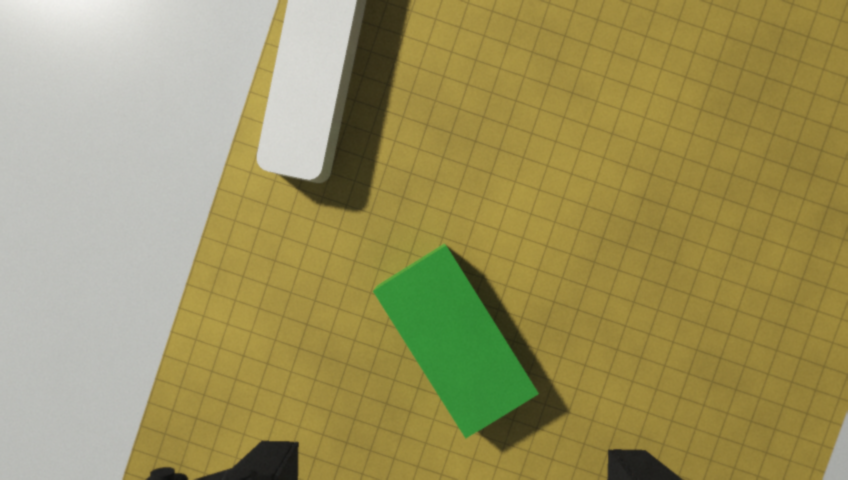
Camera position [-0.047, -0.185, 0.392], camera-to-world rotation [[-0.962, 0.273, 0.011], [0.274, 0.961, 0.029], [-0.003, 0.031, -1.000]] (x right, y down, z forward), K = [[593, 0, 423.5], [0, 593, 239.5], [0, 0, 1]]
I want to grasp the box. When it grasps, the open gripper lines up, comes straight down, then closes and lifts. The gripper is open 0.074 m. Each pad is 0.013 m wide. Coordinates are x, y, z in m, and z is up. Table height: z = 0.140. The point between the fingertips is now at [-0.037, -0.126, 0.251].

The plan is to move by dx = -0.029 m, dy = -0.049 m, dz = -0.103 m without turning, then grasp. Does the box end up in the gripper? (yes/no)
no

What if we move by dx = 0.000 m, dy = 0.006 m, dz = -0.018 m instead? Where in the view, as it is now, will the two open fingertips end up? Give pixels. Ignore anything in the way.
[318, 460] and [592, 466]

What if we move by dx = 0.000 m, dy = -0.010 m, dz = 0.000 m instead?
[286, 427] and [595, 434]

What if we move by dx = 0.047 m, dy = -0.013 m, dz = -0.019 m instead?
[134, 441] and [405, 447]

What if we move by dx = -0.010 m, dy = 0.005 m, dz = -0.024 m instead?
[355, 439] and [619, 445]
